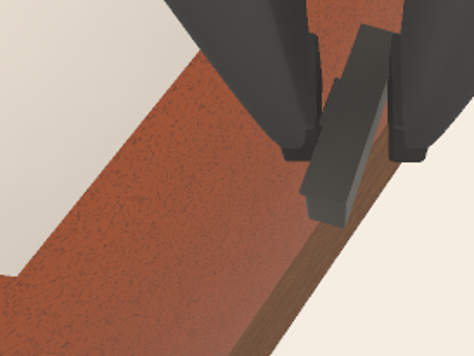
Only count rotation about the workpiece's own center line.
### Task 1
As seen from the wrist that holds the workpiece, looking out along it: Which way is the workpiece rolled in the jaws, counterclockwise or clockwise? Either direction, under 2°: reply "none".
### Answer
Clockwise
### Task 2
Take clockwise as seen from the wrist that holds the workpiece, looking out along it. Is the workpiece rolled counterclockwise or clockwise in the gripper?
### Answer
Clockwise
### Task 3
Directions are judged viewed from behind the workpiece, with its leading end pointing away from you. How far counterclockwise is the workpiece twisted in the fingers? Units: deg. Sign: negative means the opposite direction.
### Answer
-16
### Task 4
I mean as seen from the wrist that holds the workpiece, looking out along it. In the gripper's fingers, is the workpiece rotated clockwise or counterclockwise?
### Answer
Clockwise
